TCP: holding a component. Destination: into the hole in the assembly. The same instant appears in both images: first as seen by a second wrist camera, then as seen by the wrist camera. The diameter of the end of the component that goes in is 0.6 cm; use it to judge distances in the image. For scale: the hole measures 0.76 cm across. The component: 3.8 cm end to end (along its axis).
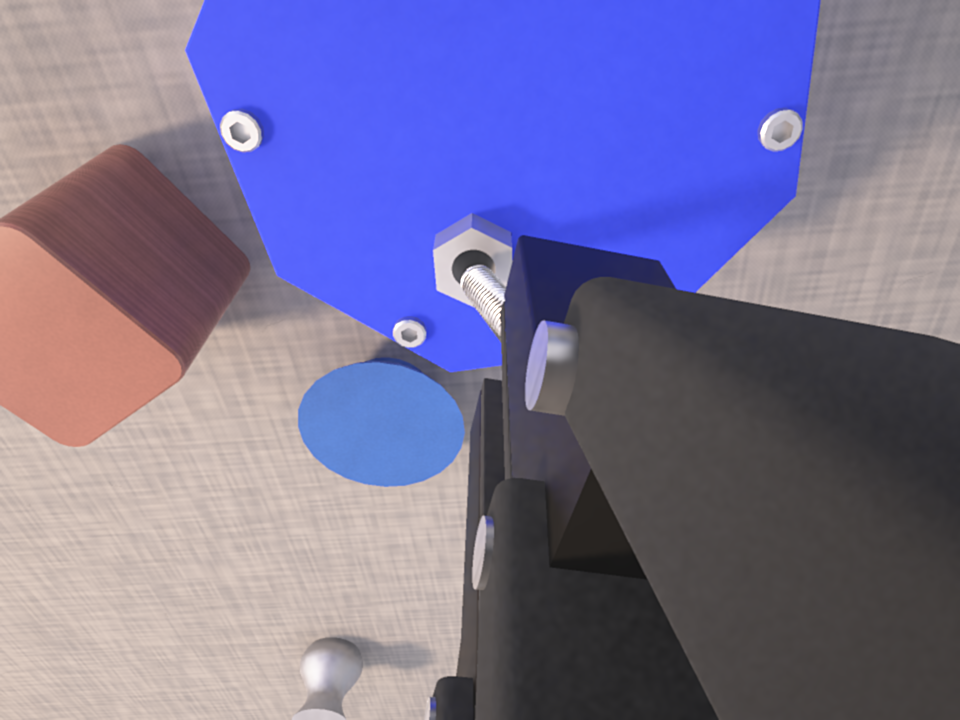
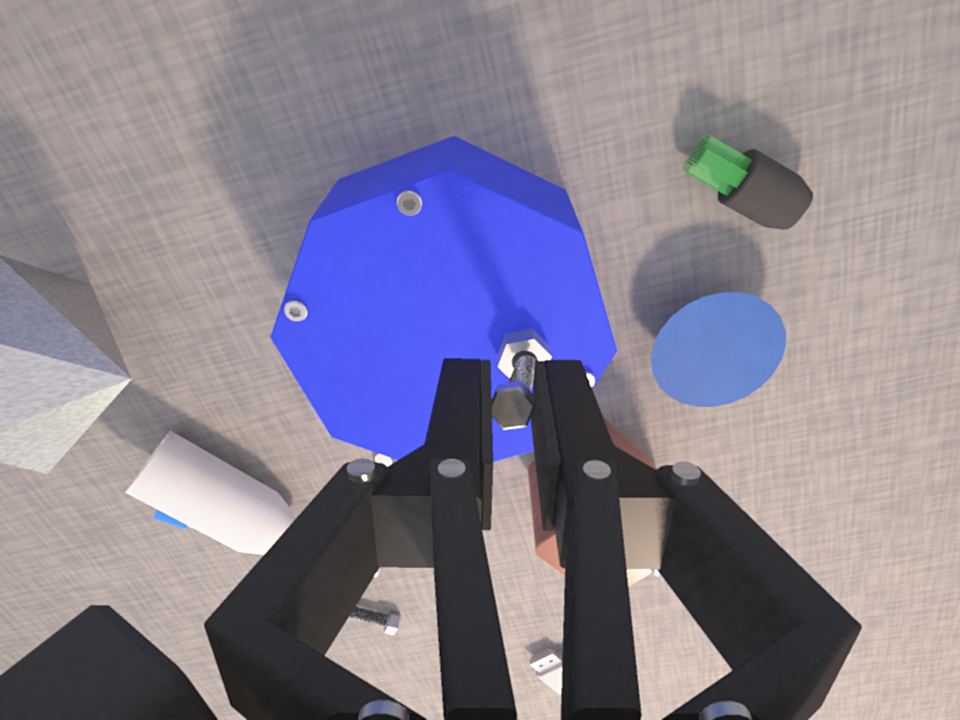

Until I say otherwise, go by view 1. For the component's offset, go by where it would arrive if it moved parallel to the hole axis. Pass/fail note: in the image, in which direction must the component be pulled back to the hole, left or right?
Left

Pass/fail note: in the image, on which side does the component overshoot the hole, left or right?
Right

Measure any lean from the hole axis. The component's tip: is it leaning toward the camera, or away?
away

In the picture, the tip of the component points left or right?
left

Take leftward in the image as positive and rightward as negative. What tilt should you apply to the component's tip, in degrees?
-18°
